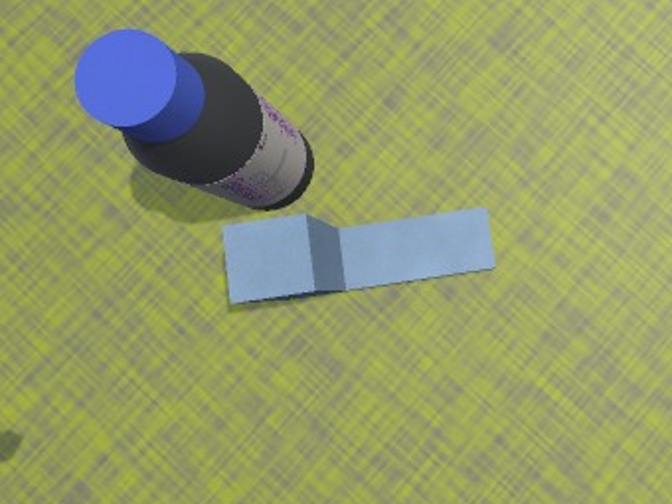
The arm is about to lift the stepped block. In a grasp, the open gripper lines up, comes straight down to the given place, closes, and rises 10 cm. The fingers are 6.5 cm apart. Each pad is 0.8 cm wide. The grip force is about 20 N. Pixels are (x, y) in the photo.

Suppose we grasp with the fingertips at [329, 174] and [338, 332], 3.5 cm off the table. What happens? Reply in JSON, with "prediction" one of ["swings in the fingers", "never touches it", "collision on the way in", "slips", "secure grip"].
{"prediction": "secure grip"}
